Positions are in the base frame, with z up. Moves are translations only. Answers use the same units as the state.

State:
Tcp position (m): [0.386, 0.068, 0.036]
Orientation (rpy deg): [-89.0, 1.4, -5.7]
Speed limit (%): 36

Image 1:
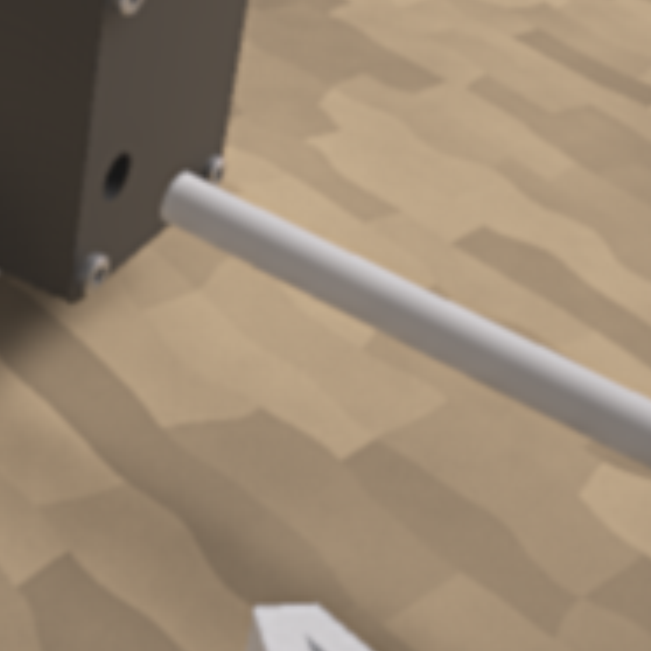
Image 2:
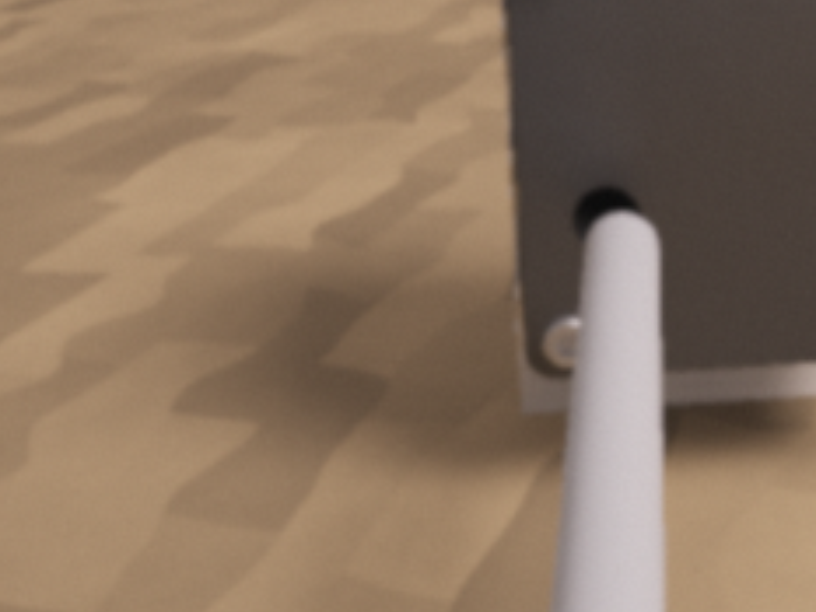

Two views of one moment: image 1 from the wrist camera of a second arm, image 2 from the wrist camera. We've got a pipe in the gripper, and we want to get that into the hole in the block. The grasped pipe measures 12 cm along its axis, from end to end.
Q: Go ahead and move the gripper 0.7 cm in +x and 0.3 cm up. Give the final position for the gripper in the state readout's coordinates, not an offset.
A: [0.393, 0.068, 0.039]
